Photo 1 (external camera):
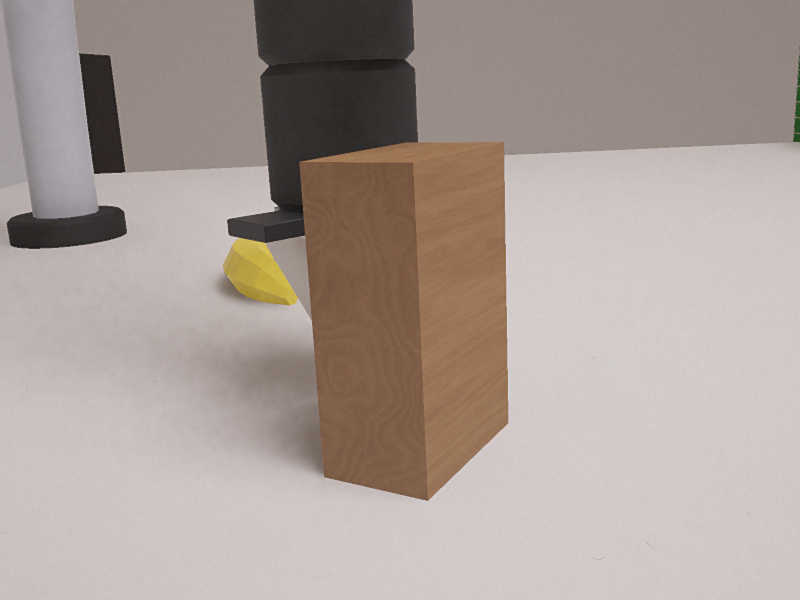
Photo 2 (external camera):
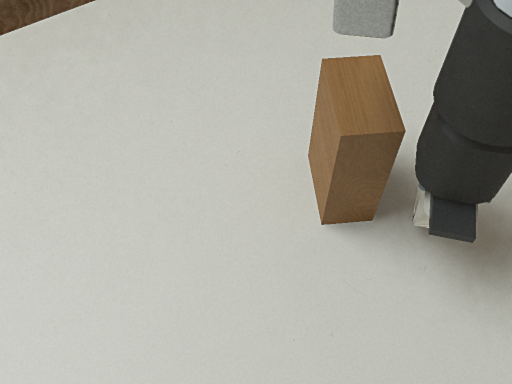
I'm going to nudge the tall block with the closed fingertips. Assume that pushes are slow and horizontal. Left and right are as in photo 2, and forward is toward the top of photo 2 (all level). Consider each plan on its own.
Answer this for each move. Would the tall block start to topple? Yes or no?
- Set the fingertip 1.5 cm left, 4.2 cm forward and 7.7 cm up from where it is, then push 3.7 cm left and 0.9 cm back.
Yes
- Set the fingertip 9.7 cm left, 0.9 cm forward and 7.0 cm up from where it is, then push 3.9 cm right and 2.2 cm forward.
Yes
